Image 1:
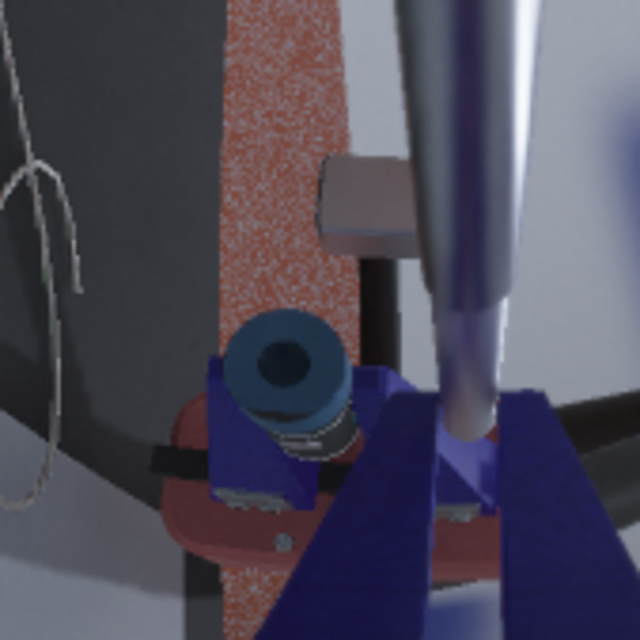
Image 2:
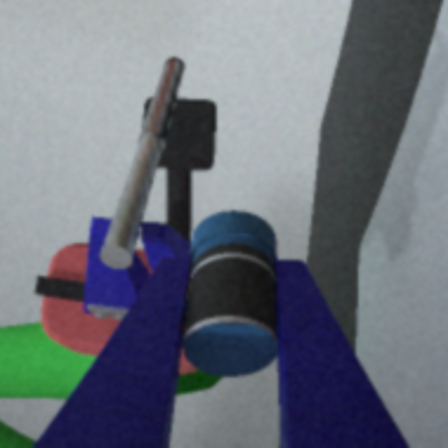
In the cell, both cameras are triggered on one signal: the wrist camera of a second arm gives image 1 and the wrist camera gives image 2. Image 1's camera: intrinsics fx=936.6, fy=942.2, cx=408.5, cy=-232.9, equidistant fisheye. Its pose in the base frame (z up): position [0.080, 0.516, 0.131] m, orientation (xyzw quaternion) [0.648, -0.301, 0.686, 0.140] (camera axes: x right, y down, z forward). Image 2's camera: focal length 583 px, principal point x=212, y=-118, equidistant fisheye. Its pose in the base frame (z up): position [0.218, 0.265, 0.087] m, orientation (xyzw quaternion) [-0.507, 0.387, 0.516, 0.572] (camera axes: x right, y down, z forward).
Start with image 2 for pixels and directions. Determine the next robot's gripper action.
Shift the grasped cover 27 mm left and 12 mm to the far side. Then push it straight on.
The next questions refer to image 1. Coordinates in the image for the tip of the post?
x=468, y=417
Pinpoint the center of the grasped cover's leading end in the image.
x=283, y=363
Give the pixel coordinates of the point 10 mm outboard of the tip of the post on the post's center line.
x=467, y=431
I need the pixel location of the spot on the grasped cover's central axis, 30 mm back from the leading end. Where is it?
x=310, y=410
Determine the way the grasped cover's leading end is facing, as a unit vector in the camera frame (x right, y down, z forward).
[-0.05, -0.80, -0.59]
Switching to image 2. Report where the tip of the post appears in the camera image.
x=116, y=257
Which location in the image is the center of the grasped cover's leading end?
x=234, y=241
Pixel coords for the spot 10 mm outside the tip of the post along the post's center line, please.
x=107, y=284
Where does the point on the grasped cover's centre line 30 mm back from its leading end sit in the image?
x=230, y=333
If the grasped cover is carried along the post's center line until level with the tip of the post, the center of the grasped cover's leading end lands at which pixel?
x=234, y=241
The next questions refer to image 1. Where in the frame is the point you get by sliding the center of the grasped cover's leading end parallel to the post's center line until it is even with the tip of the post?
x=283, y=363
